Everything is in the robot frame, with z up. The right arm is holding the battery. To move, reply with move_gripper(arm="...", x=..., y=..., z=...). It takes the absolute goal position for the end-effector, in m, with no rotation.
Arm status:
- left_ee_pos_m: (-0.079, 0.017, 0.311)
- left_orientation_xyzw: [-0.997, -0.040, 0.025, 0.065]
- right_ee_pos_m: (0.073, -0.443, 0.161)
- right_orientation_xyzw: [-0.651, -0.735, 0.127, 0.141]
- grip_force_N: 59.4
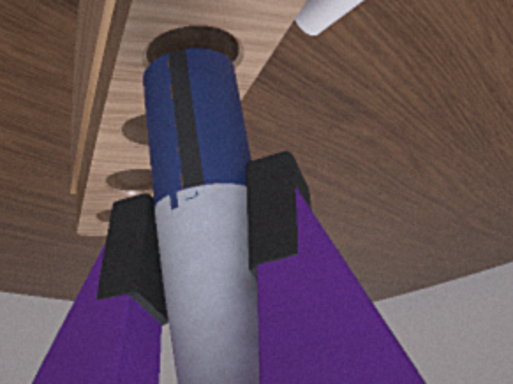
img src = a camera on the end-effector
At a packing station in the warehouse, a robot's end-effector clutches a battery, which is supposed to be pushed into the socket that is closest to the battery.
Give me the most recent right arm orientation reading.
[-0.651, -0.735, 0.127, 0.141]
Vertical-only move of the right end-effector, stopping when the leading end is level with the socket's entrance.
move_gripper(arm="right", x=0.073, y=-0.443, z=0.156)
